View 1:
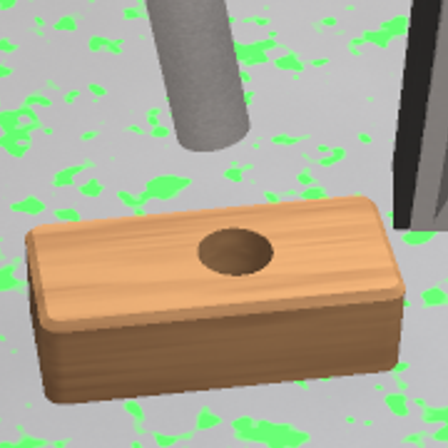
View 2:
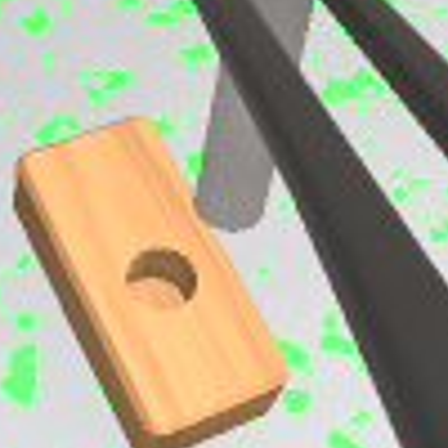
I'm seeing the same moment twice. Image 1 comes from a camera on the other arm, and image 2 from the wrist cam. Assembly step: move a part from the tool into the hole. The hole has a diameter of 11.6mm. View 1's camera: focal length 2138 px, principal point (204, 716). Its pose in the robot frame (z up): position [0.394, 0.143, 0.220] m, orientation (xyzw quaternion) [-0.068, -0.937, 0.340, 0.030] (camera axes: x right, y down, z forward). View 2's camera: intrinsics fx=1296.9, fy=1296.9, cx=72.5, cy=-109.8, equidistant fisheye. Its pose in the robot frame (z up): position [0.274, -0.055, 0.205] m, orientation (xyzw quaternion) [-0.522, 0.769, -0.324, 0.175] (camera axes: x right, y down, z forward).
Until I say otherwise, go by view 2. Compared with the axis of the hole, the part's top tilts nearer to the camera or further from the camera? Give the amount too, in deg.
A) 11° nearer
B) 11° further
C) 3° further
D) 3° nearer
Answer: B

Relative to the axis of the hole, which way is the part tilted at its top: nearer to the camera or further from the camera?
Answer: further
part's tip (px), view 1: (213, 130)

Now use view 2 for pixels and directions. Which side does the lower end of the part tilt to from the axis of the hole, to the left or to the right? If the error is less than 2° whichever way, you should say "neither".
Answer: right
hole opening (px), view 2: (161, 278)
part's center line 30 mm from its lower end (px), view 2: (259, 64)
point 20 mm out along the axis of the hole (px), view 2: (178, 220)
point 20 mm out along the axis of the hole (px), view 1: (238, 140)
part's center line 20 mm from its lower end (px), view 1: (187, 10)
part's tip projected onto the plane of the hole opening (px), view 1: (212, 210)

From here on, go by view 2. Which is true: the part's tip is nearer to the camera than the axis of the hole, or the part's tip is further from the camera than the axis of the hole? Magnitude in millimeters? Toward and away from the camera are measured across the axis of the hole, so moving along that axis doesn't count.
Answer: further, 8 mm

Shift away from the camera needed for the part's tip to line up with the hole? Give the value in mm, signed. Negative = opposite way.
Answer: -8
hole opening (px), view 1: (235, 251)

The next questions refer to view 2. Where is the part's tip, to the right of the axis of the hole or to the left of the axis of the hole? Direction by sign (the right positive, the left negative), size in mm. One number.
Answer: 7

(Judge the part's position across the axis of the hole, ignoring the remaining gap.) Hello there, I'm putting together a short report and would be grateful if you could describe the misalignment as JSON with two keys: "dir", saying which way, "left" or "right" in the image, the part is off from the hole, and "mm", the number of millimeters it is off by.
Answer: {"dir": "right", "mm": 7}
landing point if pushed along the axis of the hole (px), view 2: (213, 247)
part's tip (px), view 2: (228, 204)

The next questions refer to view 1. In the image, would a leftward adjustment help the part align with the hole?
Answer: No

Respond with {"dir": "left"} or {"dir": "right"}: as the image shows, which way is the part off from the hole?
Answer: {"dir": "left"}
